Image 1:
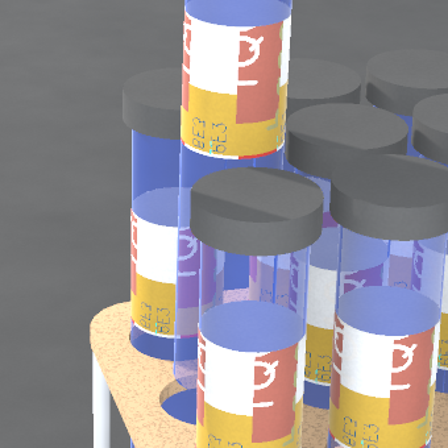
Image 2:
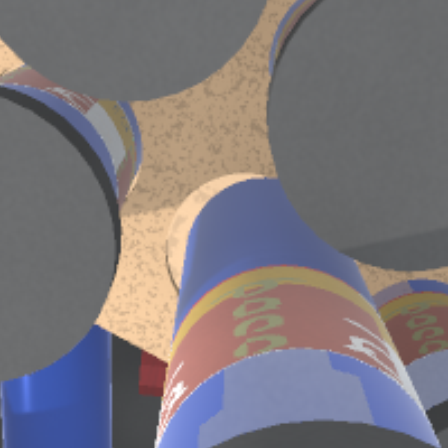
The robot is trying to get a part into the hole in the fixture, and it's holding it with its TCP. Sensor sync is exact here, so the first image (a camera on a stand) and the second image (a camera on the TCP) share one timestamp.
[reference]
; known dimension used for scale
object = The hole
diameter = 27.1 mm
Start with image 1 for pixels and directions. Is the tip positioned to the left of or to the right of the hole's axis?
right
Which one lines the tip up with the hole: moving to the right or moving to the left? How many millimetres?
3.2 mm left
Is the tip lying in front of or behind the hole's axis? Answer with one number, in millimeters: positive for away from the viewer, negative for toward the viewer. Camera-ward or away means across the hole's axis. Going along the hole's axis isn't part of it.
-1.3
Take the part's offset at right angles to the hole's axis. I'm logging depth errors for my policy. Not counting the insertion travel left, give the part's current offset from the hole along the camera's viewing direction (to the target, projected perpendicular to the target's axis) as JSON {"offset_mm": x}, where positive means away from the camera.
{"offset_mm": -1.3}
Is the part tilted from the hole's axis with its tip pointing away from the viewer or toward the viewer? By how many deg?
0.4 degrees toward
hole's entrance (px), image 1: (209, 399)
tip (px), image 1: (222, 376)
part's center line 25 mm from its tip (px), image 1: (225, 292)
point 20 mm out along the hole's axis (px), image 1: (211, 333)
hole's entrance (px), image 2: (246, 255)
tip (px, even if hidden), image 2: (266, 258)
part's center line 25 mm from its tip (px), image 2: (271, 292)
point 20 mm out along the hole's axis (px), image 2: (247, 282)
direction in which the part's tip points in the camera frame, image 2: [-0.10, -0.39, 0.92]
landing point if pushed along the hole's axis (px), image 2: (265, 248)
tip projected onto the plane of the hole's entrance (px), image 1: (221, 402)
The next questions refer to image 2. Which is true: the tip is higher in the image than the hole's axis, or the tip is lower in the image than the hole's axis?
higher
